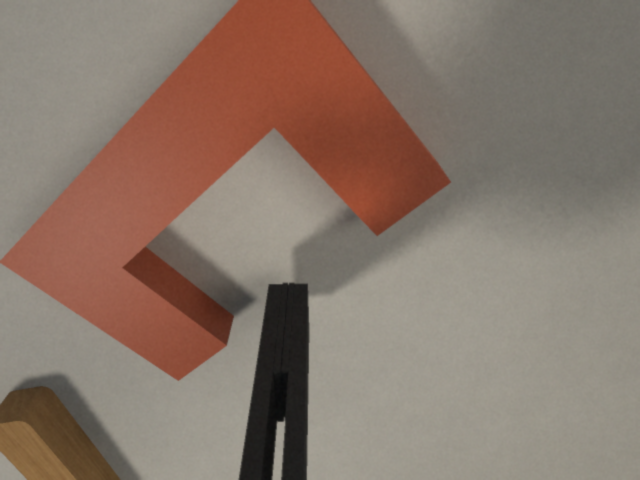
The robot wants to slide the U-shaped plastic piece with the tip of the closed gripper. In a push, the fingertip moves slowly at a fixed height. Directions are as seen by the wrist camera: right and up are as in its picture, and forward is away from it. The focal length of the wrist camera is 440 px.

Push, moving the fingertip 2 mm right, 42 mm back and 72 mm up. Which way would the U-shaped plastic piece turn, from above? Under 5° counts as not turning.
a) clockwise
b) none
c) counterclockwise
c

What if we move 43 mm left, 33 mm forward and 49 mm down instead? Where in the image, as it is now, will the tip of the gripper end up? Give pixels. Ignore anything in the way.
(189, 412)
